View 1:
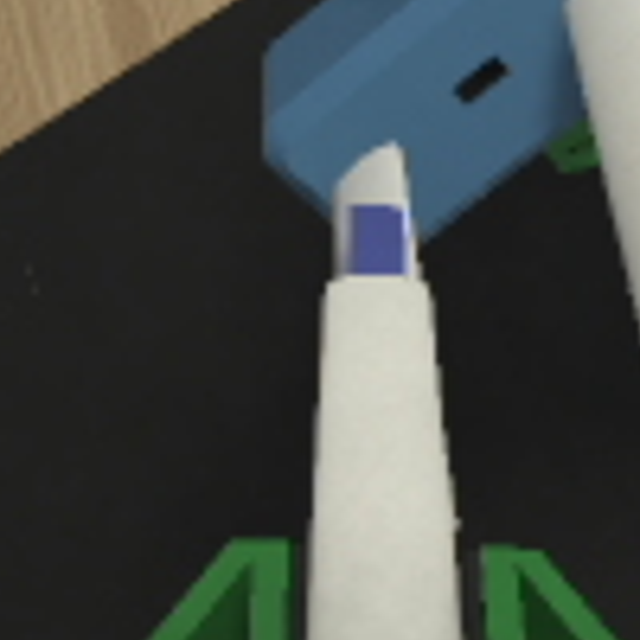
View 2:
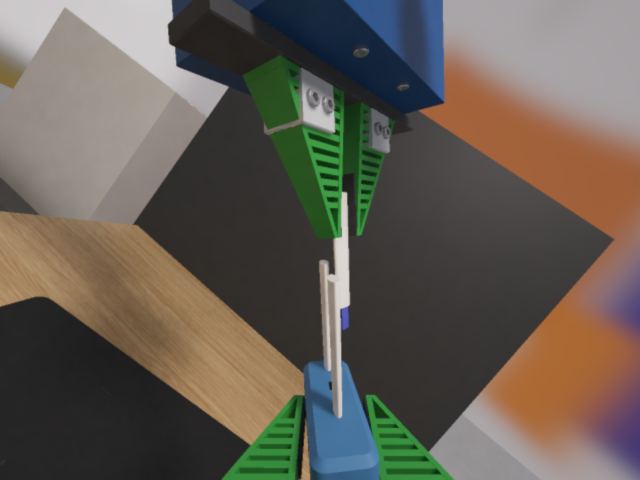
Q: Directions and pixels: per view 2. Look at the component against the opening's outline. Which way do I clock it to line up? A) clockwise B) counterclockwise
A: B

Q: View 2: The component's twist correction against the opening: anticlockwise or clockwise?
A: The twist correction is anticlockwise.

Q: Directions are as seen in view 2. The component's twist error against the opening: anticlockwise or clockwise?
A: The twist error is clockwise.

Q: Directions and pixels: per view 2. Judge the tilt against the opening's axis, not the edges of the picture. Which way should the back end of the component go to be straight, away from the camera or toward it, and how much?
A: Toward the camera, 3.1 degrees.

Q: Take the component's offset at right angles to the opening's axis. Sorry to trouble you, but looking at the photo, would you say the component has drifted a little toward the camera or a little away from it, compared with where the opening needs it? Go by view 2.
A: away

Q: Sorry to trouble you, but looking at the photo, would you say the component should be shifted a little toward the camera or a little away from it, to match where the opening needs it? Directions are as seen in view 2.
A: toward

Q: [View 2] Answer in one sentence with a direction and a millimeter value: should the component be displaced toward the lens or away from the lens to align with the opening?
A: It should be displaced 9.4 mm toward the lens.

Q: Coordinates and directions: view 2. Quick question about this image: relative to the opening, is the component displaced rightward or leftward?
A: It's displaced rightward.

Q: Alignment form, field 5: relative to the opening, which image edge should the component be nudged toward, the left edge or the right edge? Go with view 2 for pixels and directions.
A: Left edge
